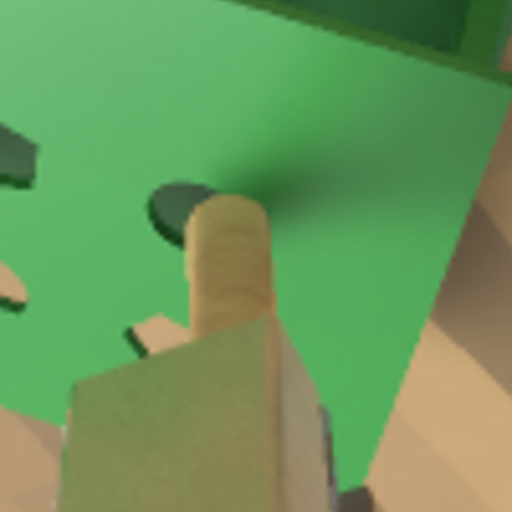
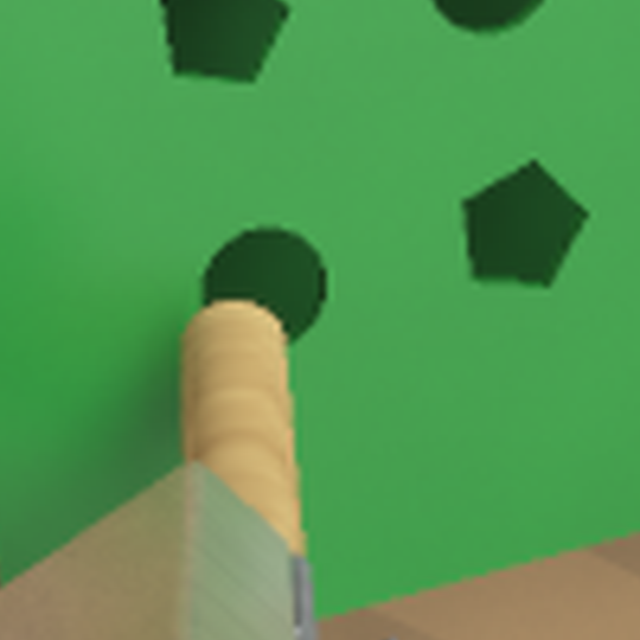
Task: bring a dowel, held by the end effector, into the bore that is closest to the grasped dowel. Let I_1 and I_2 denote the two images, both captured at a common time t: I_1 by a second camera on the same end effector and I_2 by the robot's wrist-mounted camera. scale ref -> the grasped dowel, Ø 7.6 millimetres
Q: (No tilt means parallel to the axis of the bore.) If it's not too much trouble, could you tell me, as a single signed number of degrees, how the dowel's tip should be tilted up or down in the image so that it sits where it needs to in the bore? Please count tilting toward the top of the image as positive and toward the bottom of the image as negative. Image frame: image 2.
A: -16°
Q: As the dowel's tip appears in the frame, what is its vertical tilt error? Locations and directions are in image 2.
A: Tip tilted up
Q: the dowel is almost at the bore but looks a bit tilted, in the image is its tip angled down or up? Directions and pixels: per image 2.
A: its tip is angled up.
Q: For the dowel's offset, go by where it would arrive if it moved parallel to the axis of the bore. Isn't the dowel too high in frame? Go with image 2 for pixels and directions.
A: No
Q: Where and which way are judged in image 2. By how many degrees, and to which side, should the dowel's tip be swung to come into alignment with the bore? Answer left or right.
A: 13 degrees, left
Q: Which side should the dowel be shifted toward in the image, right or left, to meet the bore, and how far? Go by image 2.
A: Right, 2.7 mm
